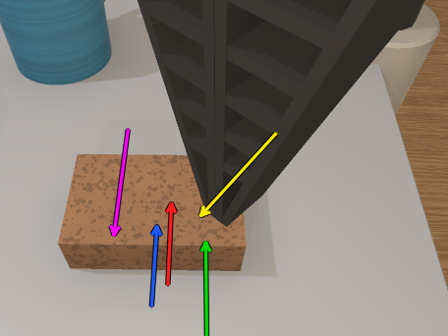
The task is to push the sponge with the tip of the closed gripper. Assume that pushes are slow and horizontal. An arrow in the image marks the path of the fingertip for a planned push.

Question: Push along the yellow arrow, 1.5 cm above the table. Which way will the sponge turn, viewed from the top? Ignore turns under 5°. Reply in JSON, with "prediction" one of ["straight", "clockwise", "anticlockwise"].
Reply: {"prediction": "clockwise"}
